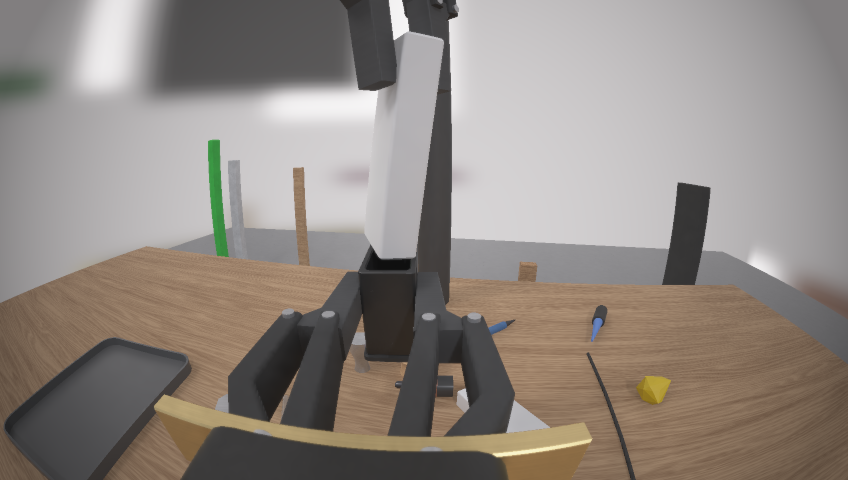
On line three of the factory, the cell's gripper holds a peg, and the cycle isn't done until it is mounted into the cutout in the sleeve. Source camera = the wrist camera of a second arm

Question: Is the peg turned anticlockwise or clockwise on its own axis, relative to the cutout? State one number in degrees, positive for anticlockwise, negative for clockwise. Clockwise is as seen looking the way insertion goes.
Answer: 22

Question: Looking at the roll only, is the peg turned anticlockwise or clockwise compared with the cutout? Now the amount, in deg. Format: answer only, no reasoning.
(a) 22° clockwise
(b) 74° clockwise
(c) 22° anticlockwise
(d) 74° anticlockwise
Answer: c

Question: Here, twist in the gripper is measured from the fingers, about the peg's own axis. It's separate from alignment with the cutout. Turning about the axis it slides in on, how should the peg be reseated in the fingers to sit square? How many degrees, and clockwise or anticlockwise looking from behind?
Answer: 30 degrees anticlockwise

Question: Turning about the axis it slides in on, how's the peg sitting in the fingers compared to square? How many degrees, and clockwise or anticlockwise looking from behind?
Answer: 30 degrees clockwise

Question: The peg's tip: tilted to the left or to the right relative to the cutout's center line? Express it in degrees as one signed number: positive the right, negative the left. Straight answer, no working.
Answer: -7

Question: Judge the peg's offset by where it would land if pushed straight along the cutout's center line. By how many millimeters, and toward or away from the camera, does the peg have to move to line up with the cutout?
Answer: 6 mm toward the camera.

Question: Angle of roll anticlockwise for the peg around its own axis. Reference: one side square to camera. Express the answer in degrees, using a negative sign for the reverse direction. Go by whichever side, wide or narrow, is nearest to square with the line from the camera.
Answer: 18
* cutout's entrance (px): (391, 254)
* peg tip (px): (387, 246)
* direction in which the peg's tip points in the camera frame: [-0.13, 0.94, 0.33]
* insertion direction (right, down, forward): [0.00, 0.95, 0.32]
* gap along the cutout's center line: 2 mm
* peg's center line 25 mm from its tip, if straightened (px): (385, 194)
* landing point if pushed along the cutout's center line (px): (388, 249)
